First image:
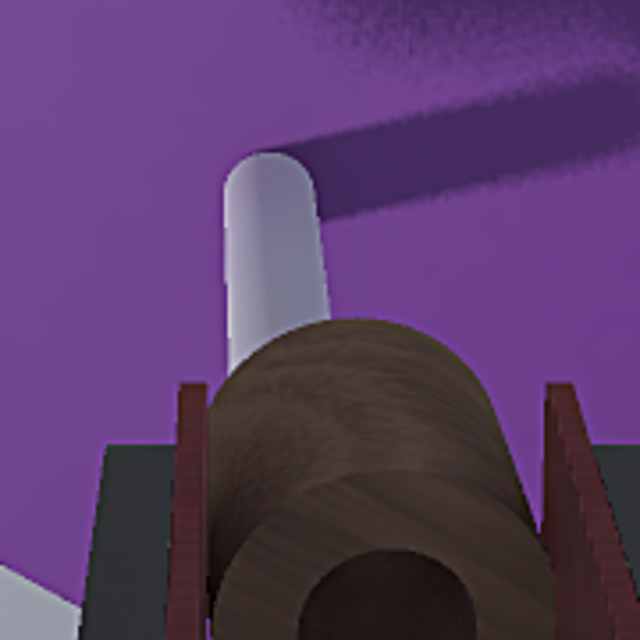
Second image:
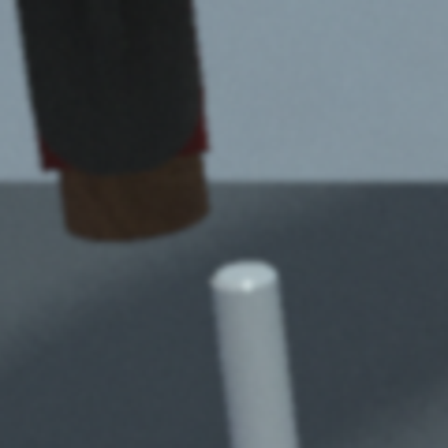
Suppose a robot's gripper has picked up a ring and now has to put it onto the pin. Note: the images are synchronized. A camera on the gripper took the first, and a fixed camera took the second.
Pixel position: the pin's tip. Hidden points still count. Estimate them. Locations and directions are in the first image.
(300, 577)
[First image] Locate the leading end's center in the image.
(348, 458)
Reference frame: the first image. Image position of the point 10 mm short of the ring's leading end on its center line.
(369, 552)
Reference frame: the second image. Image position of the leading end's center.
(137, 220)
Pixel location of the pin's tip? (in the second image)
(243, 272)
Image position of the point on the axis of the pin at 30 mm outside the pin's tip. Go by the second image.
(213, 26)
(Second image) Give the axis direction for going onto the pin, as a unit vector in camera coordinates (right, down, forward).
[0.10, 0.94, 0.32]
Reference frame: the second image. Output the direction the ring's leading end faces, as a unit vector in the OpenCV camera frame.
[0.10, 0.95, 0.28]
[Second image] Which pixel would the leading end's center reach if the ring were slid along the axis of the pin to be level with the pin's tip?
(145, 277)
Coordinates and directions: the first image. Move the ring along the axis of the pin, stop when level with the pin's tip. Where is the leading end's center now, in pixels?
(340, 399)
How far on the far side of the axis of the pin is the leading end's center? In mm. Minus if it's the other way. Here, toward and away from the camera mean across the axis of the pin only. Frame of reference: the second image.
2.5
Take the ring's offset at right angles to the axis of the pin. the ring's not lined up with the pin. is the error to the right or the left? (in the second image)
to the left
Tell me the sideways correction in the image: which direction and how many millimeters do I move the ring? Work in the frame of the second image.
Right, 11.4 mm
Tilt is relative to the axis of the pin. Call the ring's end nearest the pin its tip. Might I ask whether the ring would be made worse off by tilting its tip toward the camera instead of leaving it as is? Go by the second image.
Yes
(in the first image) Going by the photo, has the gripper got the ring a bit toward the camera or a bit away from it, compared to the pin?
A bit toward the camera, 11.1 mm.
